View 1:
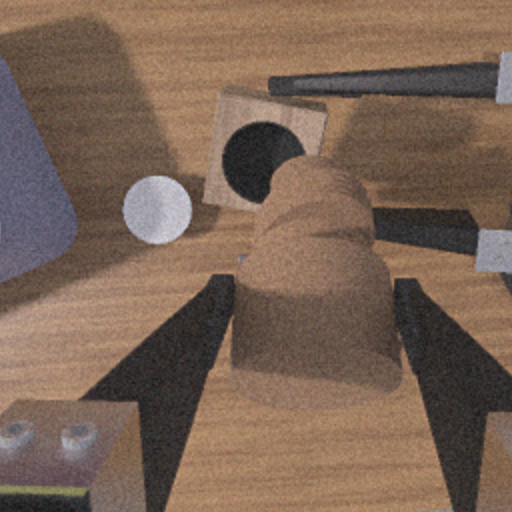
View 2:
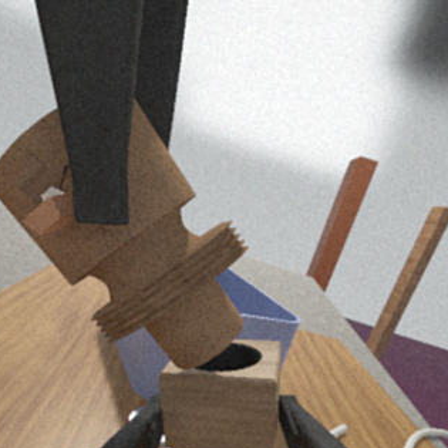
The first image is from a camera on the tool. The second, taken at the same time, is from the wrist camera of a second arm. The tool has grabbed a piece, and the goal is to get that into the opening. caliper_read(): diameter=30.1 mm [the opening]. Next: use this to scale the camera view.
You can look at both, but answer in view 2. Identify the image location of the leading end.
[210, 344]
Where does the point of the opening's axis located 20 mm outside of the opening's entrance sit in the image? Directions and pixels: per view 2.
[220, 307]
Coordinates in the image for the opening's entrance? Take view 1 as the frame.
[264, 164]
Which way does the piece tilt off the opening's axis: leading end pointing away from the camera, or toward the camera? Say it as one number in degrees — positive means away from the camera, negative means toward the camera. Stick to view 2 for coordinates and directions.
0
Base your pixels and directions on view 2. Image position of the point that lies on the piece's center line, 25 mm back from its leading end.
[167, 285]
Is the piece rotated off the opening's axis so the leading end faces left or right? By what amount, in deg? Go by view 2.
Right, 33°
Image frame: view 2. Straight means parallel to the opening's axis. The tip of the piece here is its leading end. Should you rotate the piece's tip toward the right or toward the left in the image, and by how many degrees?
Toward the left, 33°
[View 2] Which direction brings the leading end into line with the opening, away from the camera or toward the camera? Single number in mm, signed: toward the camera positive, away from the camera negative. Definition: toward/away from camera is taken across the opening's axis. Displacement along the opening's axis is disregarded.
-17.1
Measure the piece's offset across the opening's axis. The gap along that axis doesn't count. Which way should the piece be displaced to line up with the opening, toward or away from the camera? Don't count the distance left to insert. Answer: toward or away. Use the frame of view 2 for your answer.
away
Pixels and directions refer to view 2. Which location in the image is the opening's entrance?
[222, 355]
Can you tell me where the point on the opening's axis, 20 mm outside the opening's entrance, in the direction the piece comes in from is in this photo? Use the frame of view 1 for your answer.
[260, 177]
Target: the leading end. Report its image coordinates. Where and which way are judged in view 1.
[310, 181]
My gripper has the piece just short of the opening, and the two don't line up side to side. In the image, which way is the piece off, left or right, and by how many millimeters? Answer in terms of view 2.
Left, 4.1 mm
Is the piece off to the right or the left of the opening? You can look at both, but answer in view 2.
It's off to the left.
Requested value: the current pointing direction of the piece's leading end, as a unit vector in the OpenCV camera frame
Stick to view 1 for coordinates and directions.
[-0.01, -0.79, 0.61]
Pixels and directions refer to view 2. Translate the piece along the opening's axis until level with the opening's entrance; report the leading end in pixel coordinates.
[211, 373]
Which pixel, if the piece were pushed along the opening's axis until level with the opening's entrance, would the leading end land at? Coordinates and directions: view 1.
[310, 174]
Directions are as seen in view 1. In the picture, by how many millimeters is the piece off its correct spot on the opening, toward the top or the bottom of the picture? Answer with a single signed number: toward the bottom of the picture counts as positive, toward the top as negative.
+3.8 mm
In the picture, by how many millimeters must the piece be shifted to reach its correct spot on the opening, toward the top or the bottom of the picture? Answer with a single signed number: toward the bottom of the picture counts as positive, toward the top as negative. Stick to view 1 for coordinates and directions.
-3.8 mm
